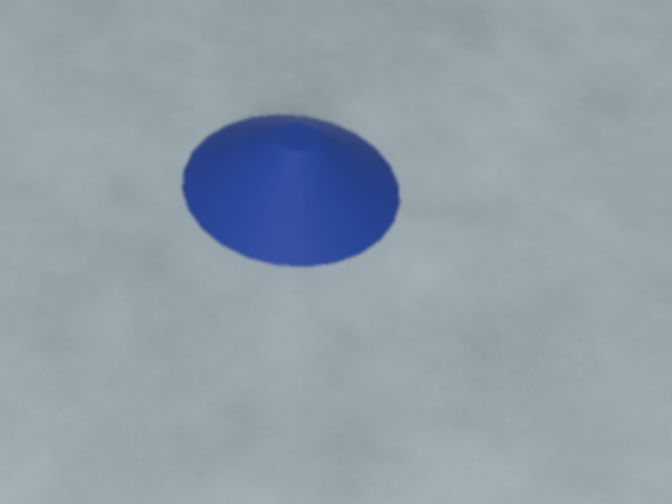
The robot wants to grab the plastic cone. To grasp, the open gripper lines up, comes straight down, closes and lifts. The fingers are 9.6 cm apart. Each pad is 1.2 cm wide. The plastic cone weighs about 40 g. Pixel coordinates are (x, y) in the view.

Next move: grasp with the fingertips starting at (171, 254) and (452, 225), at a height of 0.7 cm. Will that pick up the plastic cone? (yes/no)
no
